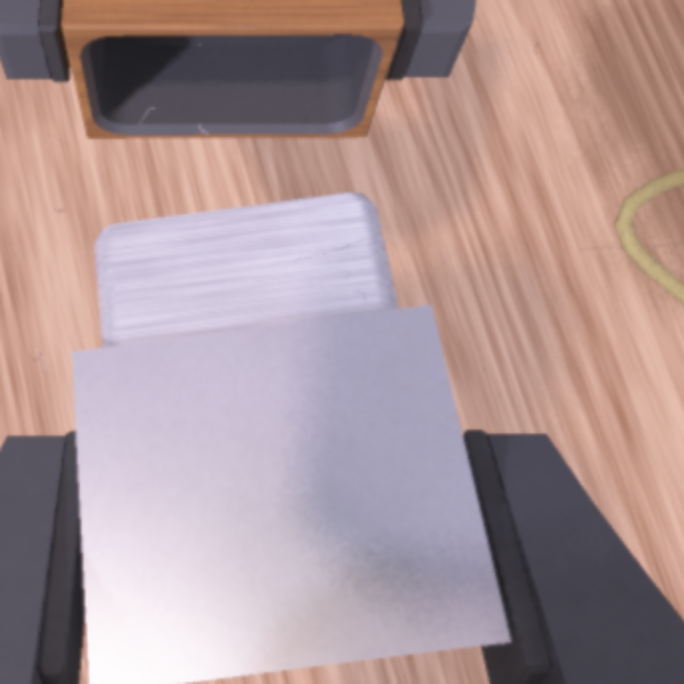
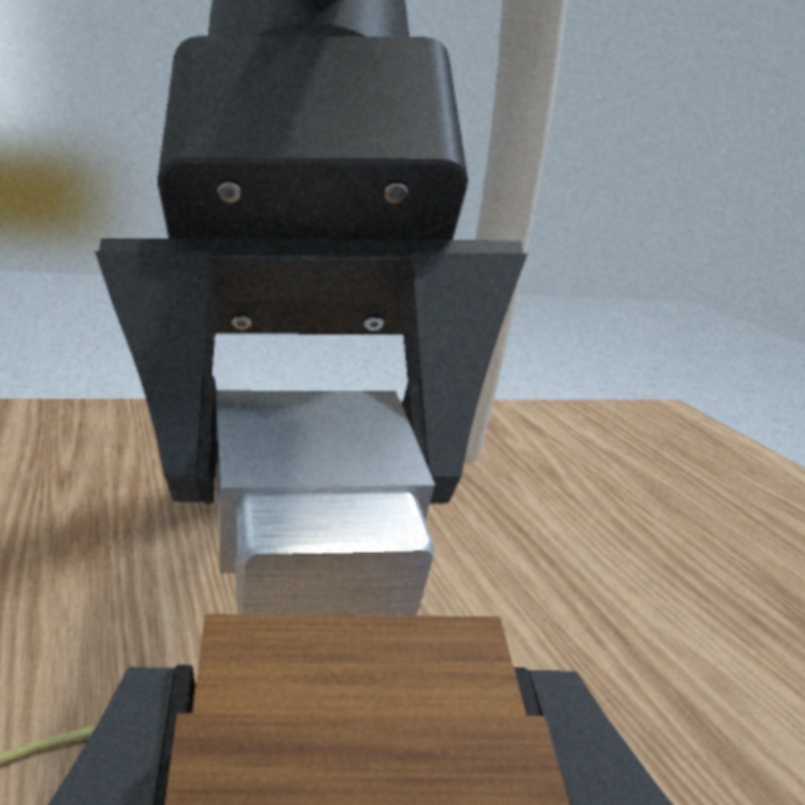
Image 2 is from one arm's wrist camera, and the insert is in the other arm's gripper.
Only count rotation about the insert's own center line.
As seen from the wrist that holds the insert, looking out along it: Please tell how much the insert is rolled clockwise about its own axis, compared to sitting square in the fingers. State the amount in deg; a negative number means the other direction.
-4
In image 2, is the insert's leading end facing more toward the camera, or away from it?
toward
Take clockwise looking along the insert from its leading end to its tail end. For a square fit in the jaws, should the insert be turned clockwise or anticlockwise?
anticlockwise
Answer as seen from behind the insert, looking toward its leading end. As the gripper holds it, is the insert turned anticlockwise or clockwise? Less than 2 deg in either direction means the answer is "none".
anticlockwise
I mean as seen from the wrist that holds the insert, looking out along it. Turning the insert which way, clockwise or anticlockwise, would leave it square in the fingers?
clockwise
